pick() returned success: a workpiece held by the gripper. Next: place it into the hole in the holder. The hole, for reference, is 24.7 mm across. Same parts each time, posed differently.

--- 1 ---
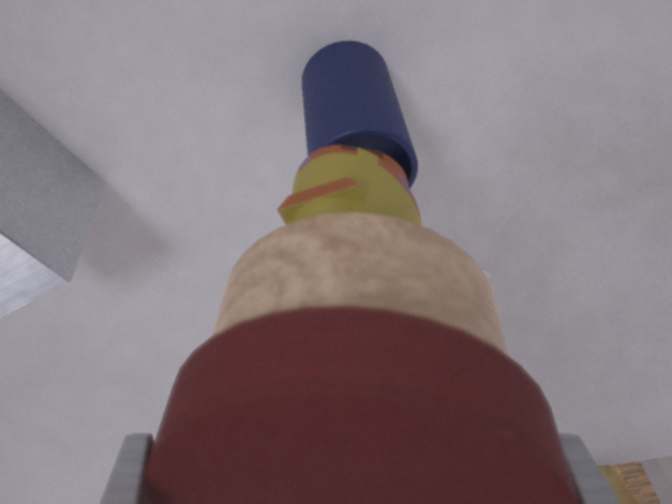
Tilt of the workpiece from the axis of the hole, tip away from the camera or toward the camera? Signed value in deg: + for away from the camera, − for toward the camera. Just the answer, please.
6
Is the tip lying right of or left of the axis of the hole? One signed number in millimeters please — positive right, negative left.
-1.9

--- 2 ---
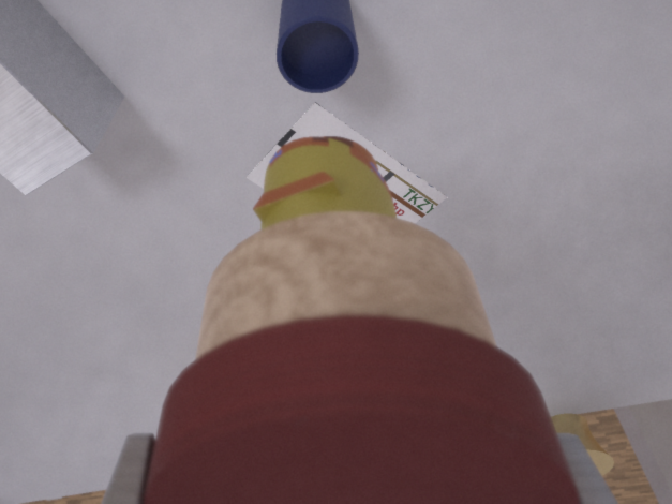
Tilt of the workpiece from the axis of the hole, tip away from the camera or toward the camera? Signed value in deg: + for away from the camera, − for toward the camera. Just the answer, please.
-2
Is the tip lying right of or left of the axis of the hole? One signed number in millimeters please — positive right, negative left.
1.6

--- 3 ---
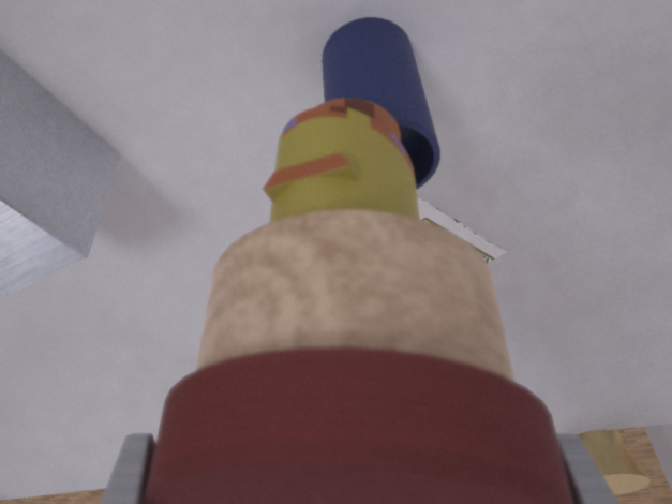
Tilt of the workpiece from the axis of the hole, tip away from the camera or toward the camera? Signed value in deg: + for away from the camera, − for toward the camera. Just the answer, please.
-3
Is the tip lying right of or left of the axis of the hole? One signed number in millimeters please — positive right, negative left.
-8.0

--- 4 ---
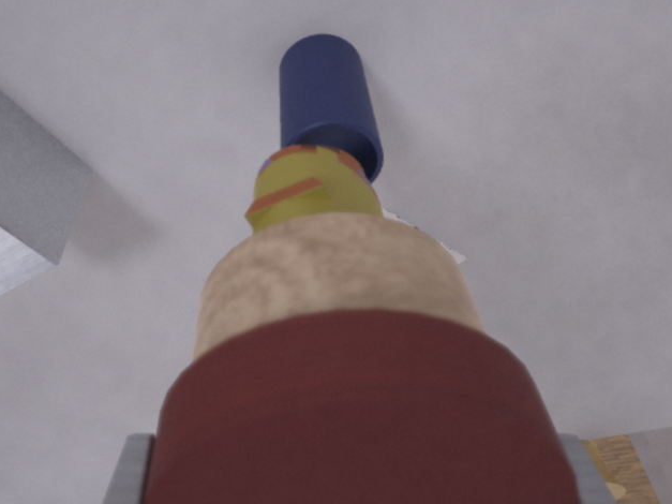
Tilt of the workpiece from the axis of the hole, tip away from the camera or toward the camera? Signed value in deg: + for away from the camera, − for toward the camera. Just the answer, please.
6
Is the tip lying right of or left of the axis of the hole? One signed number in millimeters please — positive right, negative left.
-4.6

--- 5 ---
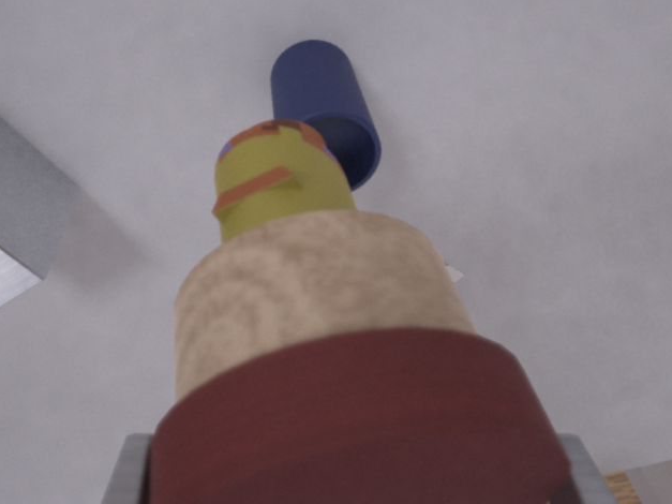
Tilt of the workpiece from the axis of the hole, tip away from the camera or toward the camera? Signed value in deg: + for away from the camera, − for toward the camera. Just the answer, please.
-8
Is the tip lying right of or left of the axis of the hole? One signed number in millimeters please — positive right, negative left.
-13.3

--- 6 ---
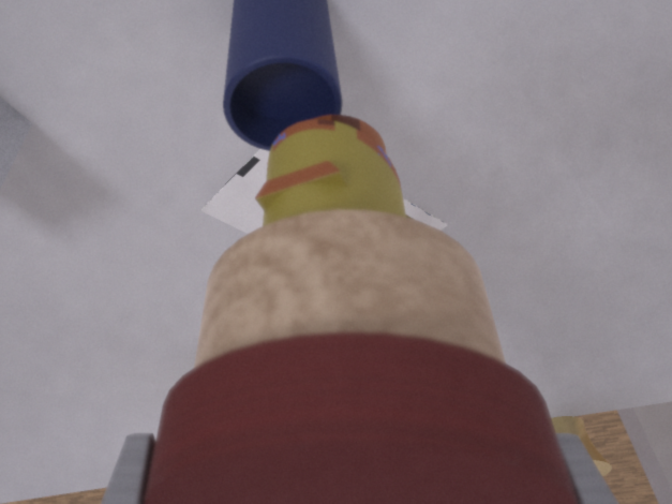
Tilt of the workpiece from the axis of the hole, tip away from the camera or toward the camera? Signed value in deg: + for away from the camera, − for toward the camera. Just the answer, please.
1
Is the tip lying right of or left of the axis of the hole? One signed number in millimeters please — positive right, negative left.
11.3

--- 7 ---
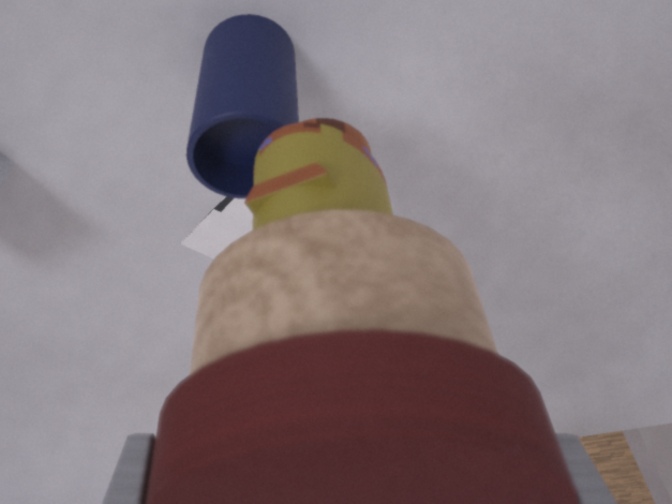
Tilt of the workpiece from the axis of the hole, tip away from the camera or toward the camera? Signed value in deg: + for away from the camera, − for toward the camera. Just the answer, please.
0
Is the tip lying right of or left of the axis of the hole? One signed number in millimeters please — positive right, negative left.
18.4

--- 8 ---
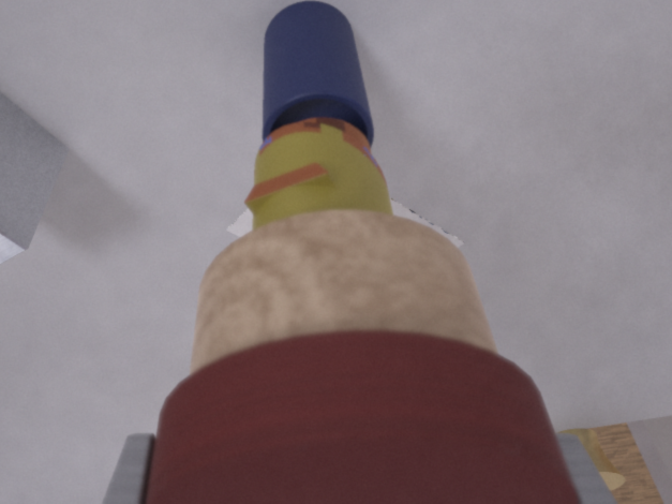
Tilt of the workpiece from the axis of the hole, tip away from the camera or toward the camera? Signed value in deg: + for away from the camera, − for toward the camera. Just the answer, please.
0
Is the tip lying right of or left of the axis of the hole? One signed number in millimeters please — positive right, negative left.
0.0
